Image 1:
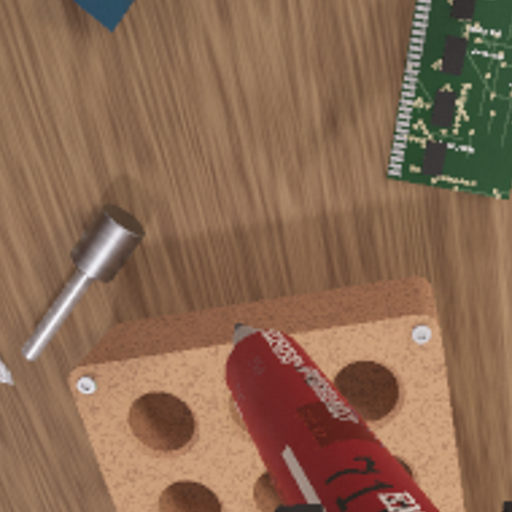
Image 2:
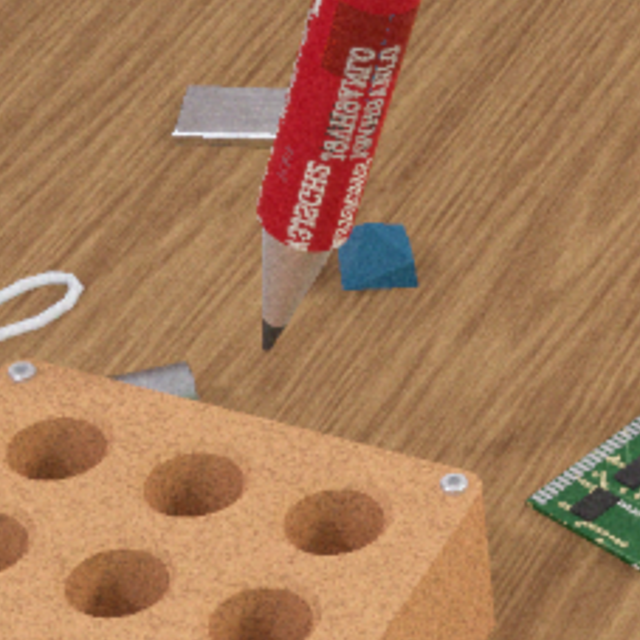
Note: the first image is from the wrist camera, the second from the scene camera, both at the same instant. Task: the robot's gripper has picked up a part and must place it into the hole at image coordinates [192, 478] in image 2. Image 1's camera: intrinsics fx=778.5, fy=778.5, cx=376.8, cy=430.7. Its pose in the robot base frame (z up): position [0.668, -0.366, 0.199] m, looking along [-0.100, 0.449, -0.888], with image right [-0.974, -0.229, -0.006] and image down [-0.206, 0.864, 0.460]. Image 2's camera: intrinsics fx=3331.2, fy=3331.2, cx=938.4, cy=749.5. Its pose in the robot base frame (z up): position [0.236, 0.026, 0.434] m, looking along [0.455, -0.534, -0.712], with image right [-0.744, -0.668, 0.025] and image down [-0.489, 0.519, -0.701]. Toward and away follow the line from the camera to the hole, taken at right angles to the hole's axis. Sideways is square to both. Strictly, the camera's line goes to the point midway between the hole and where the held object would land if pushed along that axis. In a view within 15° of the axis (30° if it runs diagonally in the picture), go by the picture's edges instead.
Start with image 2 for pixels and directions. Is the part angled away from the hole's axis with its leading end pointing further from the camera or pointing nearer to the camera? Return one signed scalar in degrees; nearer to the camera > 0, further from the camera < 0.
-11
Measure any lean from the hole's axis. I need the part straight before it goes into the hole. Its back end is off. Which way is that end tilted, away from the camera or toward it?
Toward the camera.
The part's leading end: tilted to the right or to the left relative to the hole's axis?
left
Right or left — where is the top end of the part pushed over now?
It is pushed over to the right.
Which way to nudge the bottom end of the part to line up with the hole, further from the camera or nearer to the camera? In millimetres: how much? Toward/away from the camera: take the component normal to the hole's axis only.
nearer, 24 mm
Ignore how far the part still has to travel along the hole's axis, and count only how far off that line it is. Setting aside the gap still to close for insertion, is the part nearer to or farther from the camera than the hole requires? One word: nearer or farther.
farther
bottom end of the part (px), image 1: [238, 326]
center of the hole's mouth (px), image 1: [261, 409]
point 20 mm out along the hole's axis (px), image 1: [251, 441]
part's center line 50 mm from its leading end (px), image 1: [278, 388]
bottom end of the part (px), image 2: [266, 348]
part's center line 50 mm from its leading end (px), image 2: [316, 174]
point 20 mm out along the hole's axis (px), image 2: [179, 401]
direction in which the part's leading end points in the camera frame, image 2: [-0.34, 0.58, 0.74]
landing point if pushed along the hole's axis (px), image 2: [273, 391]
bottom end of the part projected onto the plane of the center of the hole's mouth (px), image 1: [245, 312]
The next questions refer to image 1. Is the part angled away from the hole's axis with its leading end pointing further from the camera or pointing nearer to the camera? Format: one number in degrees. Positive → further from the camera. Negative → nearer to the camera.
+11
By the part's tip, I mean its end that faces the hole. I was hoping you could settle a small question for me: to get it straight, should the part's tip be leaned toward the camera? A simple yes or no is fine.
Yes
